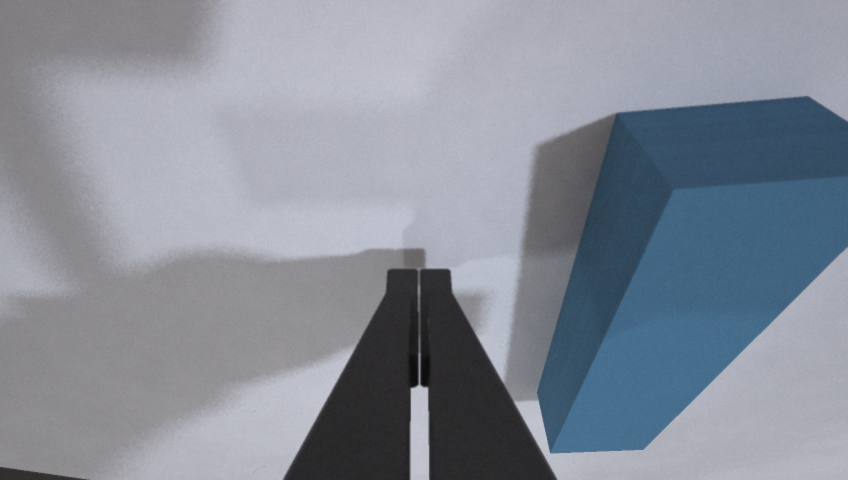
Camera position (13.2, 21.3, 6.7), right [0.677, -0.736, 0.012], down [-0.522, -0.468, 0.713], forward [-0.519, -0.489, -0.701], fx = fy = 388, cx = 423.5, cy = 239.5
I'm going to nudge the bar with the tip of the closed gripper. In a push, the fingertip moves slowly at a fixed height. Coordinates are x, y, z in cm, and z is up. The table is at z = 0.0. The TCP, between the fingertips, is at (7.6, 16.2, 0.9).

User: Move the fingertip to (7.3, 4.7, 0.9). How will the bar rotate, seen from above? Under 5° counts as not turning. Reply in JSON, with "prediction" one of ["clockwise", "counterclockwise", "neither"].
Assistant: {"prediction": "counterclockwise"}

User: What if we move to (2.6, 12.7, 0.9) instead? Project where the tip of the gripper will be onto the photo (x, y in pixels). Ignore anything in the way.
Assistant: (397, 392)

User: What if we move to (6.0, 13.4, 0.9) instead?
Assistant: (451, 349)

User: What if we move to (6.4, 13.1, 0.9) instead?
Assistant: (468, 347)

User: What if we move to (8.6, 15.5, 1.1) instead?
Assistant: (469, 287)
